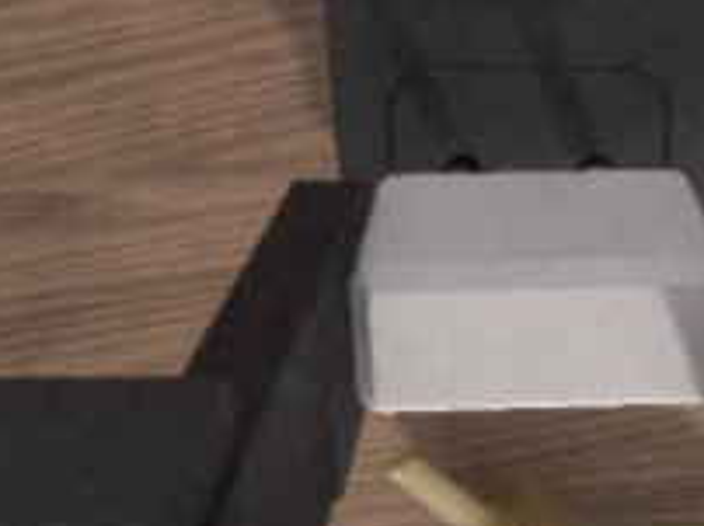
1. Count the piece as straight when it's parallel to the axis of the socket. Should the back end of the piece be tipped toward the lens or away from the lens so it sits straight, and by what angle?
Away from the lens, 4°
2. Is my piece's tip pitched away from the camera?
Yes.
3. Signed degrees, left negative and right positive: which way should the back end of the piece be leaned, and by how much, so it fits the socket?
-4°
